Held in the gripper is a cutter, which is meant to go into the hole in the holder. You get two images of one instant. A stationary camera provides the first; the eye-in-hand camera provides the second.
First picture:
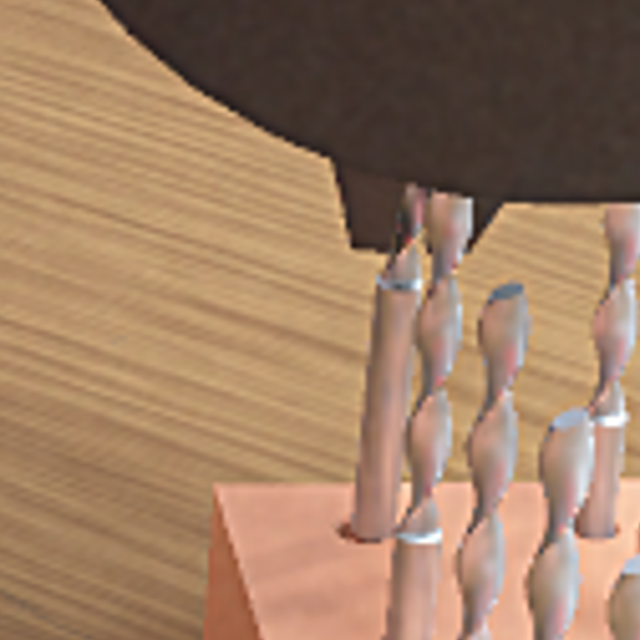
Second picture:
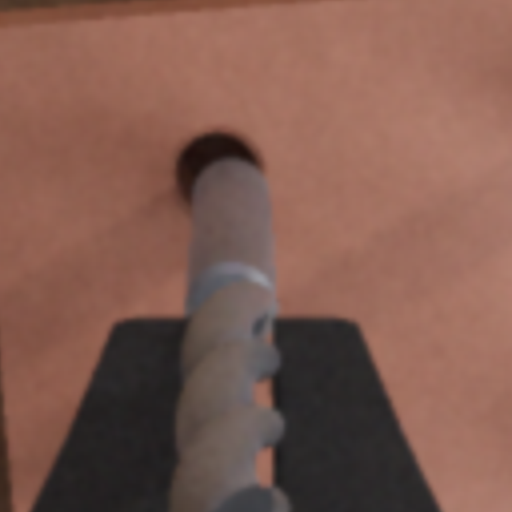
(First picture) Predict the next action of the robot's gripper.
Tilt the cutter's tail end 4° to the far side, pivoting on its leading end. Move the cutter 1.0 mm left and 1.0 mm to the far side. Then guide it straight in.
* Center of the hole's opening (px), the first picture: (362, 529)
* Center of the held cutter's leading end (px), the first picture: (372, 532)
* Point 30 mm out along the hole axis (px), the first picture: (388, 234)
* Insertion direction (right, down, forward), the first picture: [-0.04, 0.92, 0.39]
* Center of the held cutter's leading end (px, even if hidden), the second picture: (231, 196)
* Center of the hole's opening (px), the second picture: (216, 174)
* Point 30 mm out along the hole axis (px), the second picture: (208, 251)
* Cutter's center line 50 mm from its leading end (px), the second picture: (229, 450)
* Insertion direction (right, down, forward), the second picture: [0.01, -0.09, 1.00]
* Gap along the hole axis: 0.3 mm
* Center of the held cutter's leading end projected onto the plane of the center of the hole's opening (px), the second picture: (231, 195)
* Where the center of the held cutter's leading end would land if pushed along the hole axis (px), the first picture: (372, 535)
